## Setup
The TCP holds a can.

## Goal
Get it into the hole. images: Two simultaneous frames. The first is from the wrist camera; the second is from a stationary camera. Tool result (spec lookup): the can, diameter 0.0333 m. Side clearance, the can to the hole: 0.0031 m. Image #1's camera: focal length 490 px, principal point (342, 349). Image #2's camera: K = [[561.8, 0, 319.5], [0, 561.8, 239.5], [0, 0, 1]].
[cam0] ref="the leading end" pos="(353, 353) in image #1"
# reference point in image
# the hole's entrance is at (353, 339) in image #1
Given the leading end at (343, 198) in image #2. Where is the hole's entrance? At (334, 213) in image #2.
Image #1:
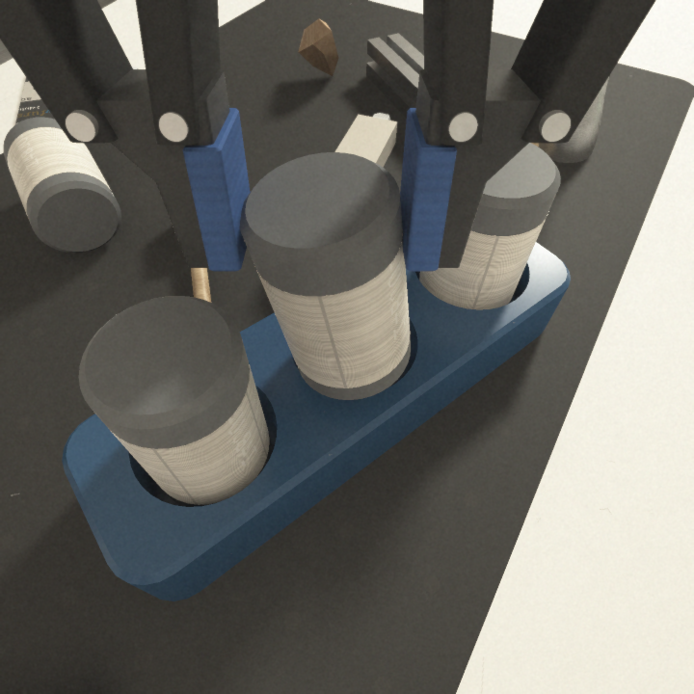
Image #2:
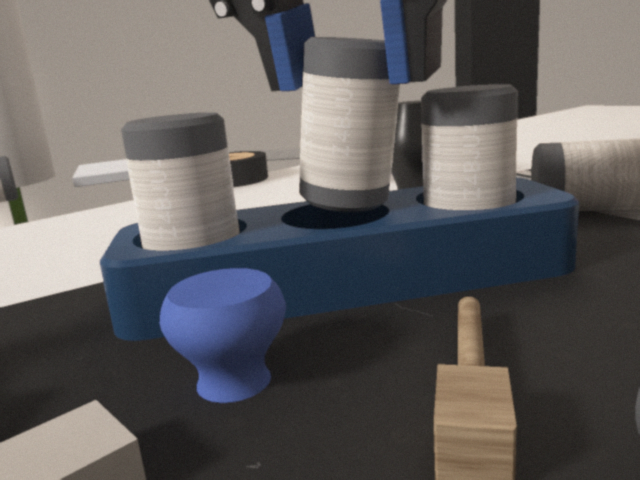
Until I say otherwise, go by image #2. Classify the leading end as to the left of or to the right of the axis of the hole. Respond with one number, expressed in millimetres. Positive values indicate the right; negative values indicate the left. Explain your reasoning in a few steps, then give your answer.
Leading end at (343, 198), hole at (334, 213)
Gap along the axis ≈ 3.6 mm
Pushed straight in, it lands at (344, 208)
Its miss has a component of 9.6 px to the right
Scale that way ≈ 2.71 px/mm
Offset = 9.6 / 2.71 = 3.5 mm
=> +3.5
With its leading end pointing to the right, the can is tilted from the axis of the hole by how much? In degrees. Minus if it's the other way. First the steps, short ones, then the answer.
Leading end at (343, 198)
50 mm back along its center line: (353, 58)
If it were straight, that would be at (333, 58)
The difference has a component of 19.8 px to the right
At about 2.92 px/mm, that's 19.8 / 2.92 = 6.8 mm
Its rear end leans asin(6.8 / 50) = 8° that way, so its leading end points to the left
=> -8
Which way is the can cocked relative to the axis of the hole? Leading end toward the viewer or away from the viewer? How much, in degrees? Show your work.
If it were straight, the can would be seen about 77° from end-on
It's seen about 73° from end-on
Its rear end leans 77 - 73 = 4° toward the viewer, so its leading end points away from the viewer
=> 4° away
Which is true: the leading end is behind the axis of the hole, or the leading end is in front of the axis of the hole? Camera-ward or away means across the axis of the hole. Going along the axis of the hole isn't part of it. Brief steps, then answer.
Image #2: leading end at (343, 198), hole at (334, 213)
Image #1: leading end at (353, 353), hole at (353, 339)
Let g be the gap along the axis, d the offset away from image #2's camera, and s the offset to the right in image #2
s ≈ 3.5 mm
In image #2 it looks 5.2 mm out along the axis: 0.97 g + 0.26 d = 5.2
In image #1 it looks -4.0 mm out along the axis: 0.59 g - 0.71 d - 0.39 s = -4.0
Solving: g = 3.6 mm, d = 6.7 mm
=> Behind
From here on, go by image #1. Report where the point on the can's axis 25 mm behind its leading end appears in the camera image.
(340, 297)
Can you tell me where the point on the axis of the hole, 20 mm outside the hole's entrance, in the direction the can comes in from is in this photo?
(354, 296)
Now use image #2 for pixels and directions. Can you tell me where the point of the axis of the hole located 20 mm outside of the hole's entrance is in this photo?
(330, 158)
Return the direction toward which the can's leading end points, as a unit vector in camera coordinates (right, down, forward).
[-0.05, 0.93, 0.37]
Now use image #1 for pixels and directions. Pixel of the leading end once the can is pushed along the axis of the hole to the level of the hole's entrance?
(353, 360)
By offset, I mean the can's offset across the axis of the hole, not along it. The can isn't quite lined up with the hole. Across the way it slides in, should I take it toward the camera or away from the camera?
away
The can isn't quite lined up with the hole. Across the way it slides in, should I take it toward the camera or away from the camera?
away
